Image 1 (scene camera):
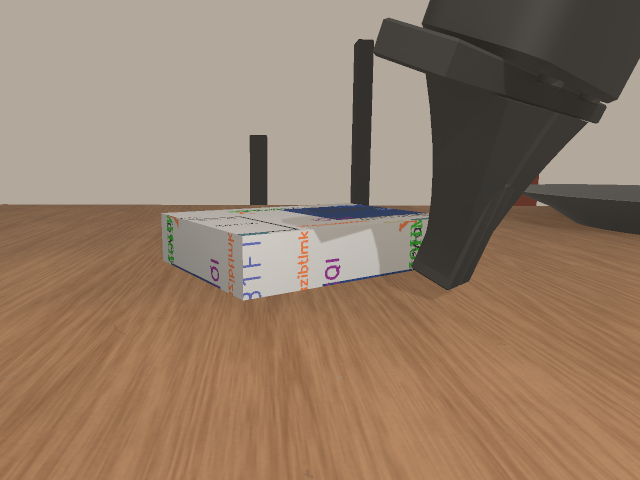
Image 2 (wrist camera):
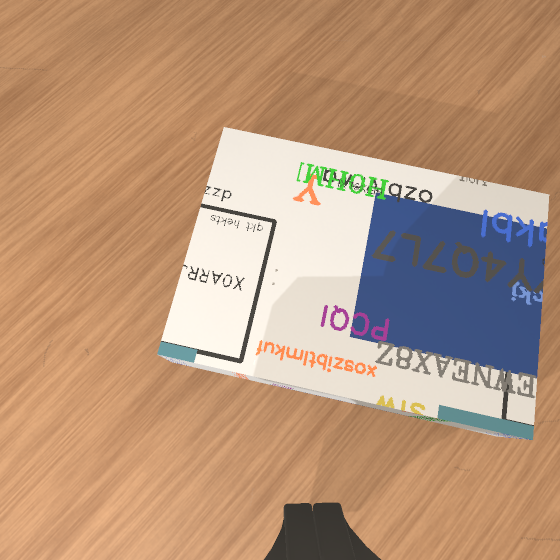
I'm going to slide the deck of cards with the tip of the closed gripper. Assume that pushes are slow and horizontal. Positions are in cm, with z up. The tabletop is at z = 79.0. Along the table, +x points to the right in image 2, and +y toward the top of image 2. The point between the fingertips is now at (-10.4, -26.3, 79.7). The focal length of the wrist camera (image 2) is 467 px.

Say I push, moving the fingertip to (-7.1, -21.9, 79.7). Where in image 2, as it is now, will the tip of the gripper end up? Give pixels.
(432, 338)

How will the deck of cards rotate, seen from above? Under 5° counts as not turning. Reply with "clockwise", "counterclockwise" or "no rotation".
counterclockwise
